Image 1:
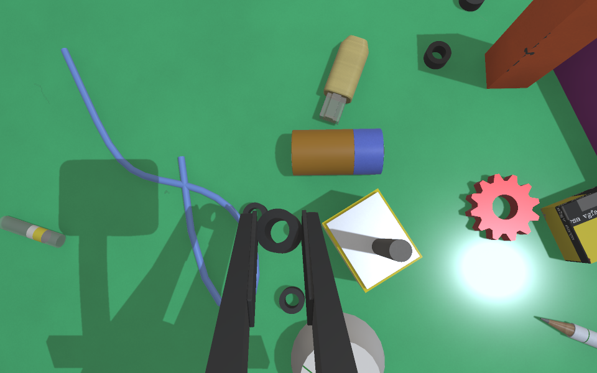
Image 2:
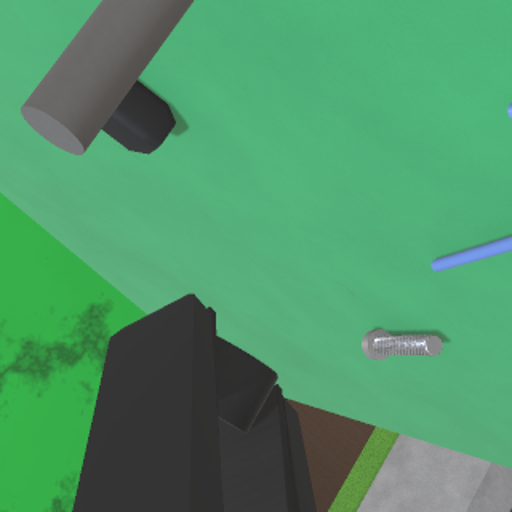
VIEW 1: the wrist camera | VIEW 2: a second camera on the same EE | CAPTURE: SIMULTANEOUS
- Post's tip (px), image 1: (400, 250)
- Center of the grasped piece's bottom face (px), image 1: (282, 232)
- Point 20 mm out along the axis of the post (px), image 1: (413, 253)
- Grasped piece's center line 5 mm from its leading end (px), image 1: (279, 231)
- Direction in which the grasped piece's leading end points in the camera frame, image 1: [0.17, 0.19, 0.97]
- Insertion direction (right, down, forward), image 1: [0.06, 0.12, 0.99]
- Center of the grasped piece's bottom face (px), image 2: (231, 348)
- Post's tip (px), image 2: (52, 131)
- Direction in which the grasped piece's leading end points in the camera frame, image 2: [0.49, -0.86, 0.16]
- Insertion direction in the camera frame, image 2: [0.51, -0.81, 0.28]
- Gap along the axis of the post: 2.6 mm
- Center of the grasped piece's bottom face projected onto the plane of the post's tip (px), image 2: (241, 331)
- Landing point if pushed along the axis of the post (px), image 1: (283, 232)

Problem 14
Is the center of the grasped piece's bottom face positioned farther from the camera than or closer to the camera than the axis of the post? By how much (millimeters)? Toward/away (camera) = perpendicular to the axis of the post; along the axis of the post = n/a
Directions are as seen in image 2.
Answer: Farther, 26.9 mm

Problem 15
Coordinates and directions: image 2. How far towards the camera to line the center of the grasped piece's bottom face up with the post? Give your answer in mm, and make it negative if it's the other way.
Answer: 26.9

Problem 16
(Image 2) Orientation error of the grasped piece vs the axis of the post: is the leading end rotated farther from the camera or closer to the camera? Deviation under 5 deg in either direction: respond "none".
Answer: Closer

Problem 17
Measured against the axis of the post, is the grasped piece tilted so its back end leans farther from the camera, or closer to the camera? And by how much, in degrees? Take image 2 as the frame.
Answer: Farther, 7 deg

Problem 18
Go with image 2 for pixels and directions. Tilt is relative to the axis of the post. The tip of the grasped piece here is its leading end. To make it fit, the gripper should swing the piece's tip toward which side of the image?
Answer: Right

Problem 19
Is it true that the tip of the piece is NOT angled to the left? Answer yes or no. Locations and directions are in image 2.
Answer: no

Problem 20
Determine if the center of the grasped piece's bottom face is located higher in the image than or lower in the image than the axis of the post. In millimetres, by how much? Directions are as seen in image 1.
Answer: Higher, 6.2 mm
